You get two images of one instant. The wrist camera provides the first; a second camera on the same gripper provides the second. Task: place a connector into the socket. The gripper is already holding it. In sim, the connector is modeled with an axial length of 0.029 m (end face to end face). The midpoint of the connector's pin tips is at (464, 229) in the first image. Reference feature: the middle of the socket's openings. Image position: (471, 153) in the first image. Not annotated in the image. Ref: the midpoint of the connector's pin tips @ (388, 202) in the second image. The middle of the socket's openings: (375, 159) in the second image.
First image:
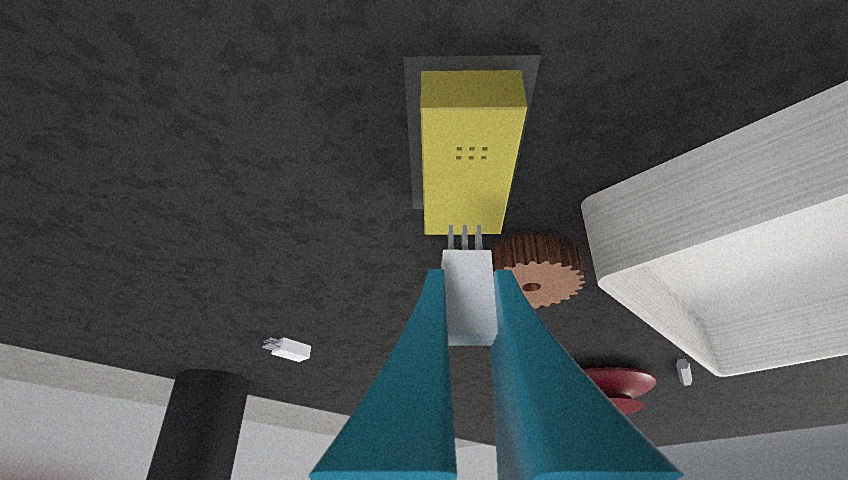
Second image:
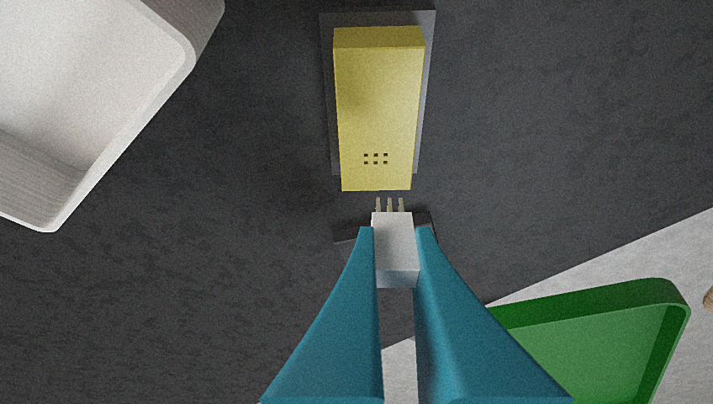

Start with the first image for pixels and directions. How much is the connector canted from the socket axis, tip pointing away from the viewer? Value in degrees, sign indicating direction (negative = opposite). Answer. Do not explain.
-3

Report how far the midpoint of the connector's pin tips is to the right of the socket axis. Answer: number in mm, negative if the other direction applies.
-3.1

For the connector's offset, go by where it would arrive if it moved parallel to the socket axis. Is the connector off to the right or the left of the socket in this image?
The left

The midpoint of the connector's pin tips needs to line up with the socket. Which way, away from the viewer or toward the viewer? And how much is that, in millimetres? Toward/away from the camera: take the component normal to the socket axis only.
Toward, 2.0 mm

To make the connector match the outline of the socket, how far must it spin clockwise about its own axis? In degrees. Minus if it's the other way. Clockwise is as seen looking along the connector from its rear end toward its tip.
-2

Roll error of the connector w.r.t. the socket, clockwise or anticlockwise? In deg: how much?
Clockwise, 2°
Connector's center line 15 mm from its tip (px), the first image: (466, 283)
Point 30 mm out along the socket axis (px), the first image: (477, 245)
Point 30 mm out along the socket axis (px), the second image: (380, 222)
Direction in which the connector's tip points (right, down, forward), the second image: [-0.01, -0.68, 0.73]
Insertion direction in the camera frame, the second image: [-0.01, -0.72, 0.69]
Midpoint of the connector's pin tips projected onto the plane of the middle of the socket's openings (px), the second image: (384, 154)
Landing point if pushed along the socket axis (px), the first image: (460, 159)

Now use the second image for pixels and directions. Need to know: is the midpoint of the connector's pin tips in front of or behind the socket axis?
In front

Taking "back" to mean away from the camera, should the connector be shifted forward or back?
back
